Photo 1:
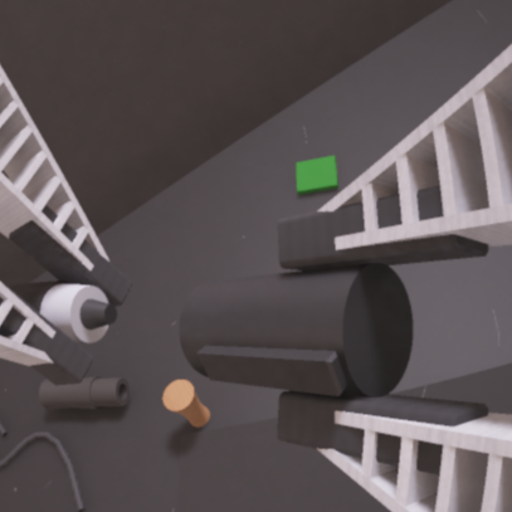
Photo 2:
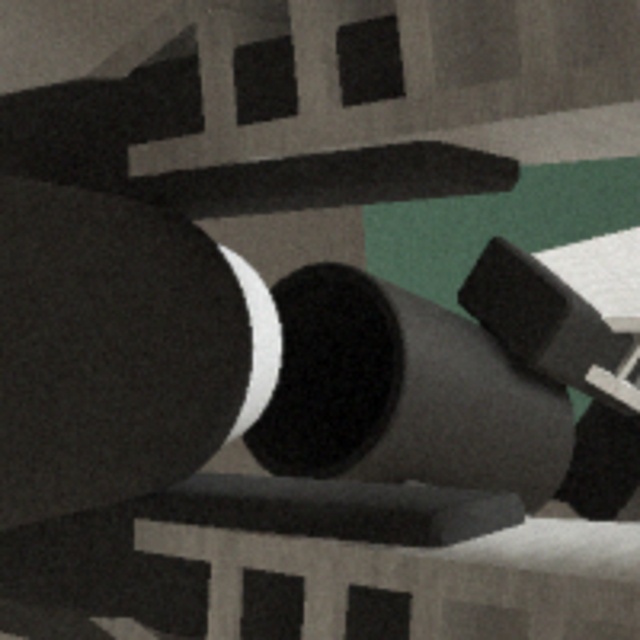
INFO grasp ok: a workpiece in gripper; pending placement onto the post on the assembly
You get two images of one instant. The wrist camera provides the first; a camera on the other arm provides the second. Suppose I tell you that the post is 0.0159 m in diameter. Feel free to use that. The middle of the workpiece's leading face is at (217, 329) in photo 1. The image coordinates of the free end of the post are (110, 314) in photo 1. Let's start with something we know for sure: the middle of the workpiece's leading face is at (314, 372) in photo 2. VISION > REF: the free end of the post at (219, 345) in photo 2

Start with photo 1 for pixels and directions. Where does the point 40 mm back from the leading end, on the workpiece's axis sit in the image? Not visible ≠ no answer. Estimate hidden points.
(378, 330)

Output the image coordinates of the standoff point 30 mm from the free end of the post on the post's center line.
(217, 313)

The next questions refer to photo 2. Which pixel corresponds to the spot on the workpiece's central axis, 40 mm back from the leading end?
(495, 435)

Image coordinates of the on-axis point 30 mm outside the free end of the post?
(333, 341)

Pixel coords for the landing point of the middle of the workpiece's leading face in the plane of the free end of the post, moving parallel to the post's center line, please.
(195, 383)

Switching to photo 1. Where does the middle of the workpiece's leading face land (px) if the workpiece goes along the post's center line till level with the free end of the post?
(110, 327)

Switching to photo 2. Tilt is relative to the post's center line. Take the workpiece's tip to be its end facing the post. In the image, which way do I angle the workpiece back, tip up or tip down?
Tip down

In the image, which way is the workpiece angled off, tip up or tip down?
Tip up

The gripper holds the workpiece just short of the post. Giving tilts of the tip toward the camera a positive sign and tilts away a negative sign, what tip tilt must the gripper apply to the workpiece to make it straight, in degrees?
+16°

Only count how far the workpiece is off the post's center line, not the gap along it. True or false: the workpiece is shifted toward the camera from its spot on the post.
False

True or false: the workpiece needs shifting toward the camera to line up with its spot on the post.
True

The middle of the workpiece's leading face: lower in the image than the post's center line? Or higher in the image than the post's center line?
lower

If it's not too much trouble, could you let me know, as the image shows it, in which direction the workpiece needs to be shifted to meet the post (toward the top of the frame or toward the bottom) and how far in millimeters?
Toward the top of the frame, 2.6 mm

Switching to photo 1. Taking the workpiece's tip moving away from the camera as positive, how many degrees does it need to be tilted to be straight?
-20°

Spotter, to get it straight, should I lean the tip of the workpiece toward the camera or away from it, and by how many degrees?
Toward the camera, 20°
